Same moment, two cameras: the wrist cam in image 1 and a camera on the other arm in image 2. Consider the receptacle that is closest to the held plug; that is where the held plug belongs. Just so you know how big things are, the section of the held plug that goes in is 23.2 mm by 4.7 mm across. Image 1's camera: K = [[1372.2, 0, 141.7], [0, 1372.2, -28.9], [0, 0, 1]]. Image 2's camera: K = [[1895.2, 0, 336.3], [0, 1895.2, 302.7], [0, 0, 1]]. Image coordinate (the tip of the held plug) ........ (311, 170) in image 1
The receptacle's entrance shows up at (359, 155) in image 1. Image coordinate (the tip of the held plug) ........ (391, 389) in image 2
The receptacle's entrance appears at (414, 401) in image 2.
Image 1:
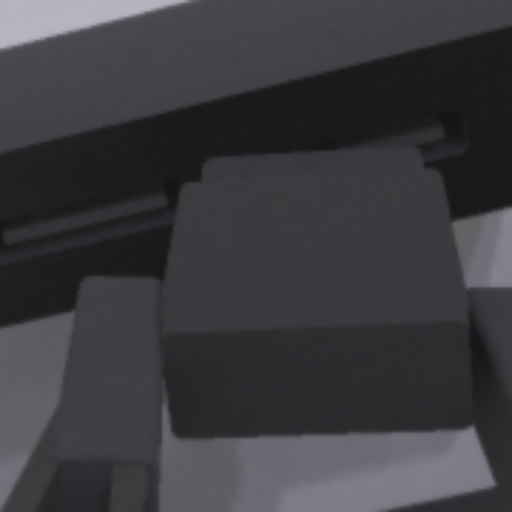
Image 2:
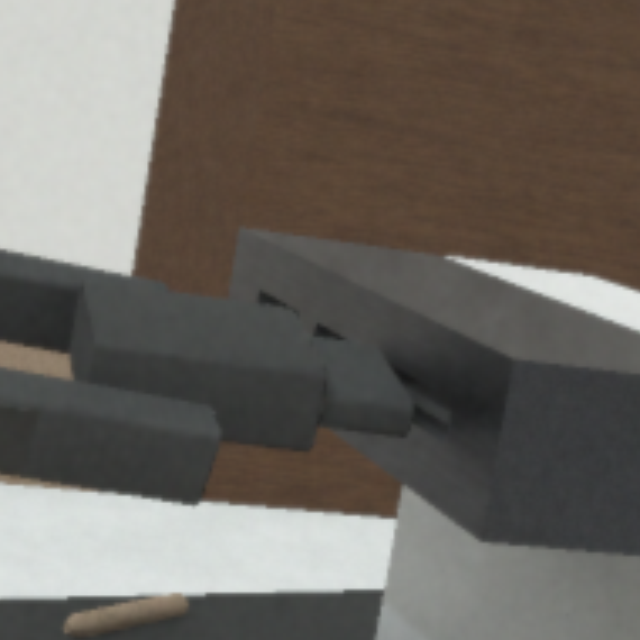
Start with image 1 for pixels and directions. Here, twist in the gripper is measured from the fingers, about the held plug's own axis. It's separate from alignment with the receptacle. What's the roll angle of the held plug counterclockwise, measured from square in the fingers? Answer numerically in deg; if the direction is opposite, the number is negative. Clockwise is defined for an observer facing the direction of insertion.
7
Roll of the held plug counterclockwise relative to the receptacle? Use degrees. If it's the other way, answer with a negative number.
-9
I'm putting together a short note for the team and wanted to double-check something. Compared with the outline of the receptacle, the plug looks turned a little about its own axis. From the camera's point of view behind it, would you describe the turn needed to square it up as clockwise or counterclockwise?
Counterclockwise
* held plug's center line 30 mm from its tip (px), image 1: (314, 323)
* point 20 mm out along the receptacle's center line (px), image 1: (387, 244)
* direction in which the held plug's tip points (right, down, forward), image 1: [0.11, -0.30, 0.95]
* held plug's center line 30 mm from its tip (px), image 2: (152, 357)
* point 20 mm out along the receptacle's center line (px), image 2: (257, 383)
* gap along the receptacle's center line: 1.1 mm
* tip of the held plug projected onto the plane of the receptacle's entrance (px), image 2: (400, 390)
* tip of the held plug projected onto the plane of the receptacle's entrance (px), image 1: (310, 166)
